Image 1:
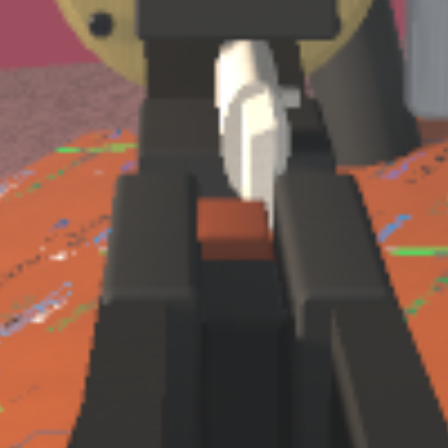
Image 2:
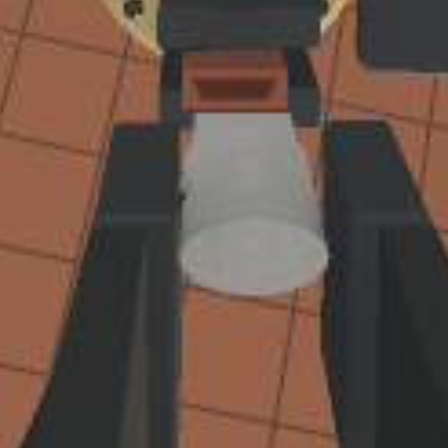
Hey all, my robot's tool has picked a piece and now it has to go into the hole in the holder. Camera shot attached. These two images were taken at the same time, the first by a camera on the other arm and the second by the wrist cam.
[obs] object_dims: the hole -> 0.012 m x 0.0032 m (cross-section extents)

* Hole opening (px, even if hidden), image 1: (231, 282)
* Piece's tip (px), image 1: (261, 178)
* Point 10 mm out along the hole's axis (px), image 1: (228, 243)
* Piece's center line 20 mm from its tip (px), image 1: (253, 126)
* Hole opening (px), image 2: (234, 89)
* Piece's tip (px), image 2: (242, 123)
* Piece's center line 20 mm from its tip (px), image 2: (247, 179)
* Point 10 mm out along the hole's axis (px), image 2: (236, 109)
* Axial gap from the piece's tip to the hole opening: 29.1 mm
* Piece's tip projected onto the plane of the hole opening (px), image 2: (236, 62)
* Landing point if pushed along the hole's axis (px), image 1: (277, 279)

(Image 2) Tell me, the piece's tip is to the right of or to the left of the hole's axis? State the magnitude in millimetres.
0.6 mm right

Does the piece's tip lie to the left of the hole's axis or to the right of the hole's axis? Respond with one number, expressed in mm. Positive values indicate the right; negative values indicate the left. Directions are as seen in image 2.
0.6

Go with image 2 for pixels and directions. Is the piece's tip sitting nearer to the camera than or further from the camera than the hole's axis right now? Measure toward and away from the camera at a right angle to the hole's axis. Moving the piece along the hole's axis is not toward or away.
Nearer

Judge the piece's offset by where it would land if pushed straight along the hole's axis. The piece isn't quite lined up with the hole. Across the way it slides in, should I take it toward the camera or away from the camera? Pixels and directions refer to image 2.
away
